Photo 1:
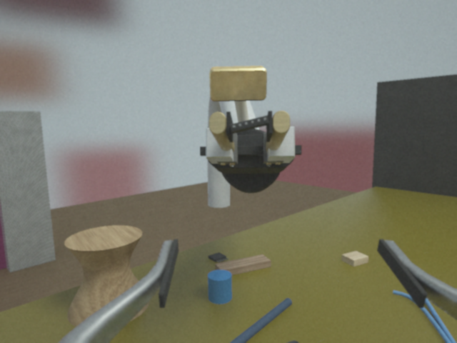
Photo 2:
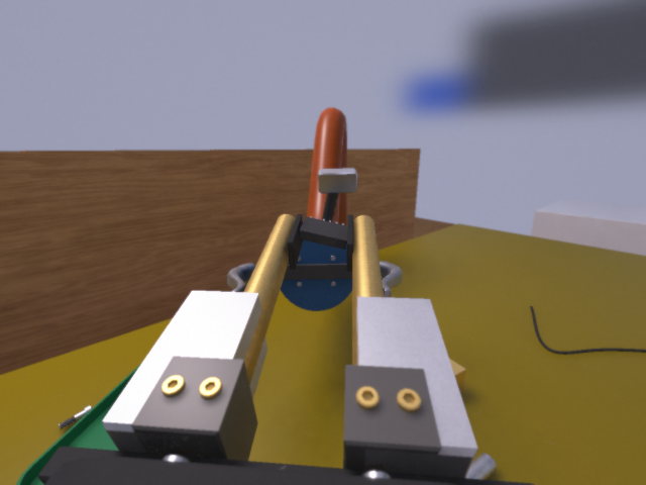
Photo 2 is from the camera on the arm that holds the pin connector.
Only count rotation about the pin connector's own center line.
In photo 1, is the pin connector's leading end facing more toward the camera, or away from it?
toward
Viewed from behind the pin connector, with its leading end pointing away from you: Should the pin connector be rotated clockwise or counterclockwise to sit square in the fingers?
counterclockwise
